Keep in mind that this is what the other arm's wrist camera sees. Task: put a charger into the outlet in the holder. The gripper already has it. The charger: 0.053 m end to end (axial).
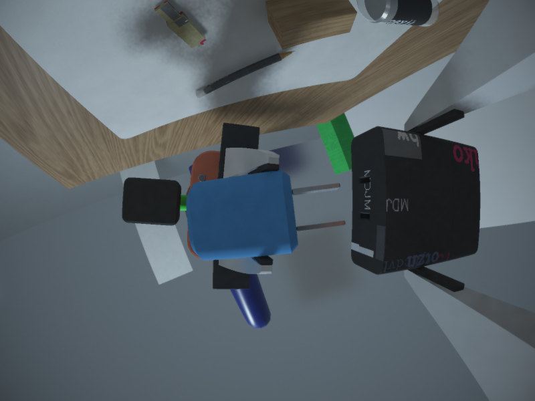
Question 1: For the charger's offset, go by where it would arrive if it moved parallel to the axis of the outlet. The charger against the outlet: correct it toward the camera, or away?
toward the camera
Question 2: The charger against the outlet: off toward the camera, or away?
away
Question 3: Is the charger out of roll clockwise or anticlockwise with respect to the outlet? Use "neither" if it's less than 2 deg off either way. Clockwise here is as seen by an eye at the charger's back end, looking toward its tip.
Anticlockwise
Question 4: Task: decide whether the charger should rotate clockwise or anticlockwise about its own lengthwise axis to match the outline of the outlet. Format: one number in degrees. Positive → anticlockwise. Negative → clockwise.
-6
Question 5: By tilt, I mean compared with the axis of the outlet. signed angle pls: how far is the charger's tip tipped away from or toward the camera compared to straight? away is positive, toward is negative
-15°
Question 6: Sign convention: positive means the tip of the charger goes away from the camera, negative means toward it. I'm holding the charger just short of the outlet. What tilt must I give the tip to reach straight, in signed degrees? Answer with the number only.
15
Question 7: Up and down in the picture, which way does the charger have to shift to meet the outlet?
Up
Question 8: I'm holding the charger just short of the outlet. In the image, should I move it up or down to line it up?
up
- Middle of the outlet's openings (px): (364, 198)
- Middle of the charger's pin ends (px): (341, 204)
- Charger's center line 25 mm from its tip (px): (270, 213)
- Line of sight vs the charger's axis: 79 deg
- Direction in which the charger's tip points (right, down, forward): [0.99, -0.12, -0.11]
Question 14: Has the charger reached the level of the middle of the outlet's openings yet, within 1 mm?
No
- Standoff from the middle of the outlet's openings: 8.1 mm
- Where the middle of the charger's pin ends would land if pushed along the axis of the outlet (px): (361, 204)
